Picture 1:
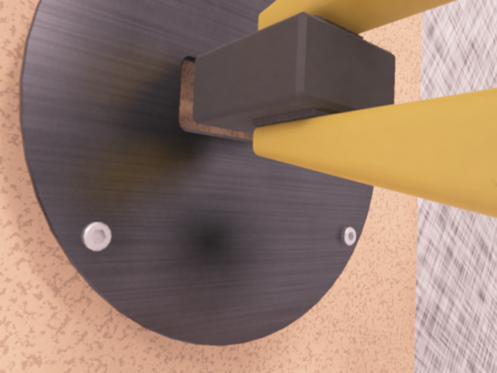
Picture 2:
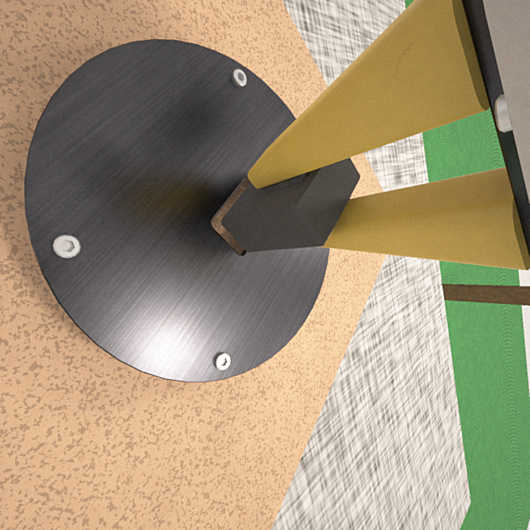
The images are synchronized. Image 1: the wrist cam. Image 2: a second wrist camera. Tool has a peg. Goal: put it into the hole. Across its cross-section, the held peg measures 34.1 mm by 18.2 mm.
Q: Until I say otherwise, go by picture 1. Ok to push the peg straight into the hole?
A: Yes. It's lined up and straight, so guide it straight in.
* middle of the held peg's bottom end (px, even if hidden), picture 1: [241, 101]
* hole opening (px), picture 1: [232, 104]
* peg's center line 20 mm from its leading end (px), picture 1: [291, 88]
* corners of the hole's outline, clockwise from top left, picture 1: [184, 57], [276, 85], [274, 143], [180, 126]
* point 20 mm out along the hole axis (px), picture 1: [279, 92]
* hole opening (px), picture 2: [248, 210]
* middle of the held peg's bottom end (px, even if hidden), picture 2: [254, 209]
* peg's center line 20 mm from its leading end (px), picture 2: [288, 200]
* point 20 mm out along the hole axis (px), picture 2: [280, 202]
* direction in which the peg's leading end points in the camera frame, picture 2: [-0.64, 0.02, 0.77]
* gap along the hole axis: 4.1 mm
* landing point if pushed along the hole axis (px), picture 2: [248, 210]
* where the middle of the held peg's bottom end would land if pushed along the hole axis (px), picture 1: [232, 103]
